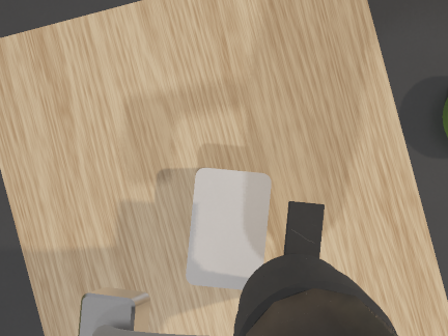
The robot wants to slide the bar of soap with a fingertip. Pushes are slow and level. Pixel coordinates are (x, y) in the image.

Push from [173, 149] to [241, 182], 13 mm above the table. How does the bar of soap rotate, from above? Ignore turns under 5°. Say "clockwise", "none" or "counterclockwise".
clockwise

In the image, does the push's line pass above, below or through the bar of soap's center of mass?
Above it

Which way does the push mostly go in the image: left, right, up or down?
right
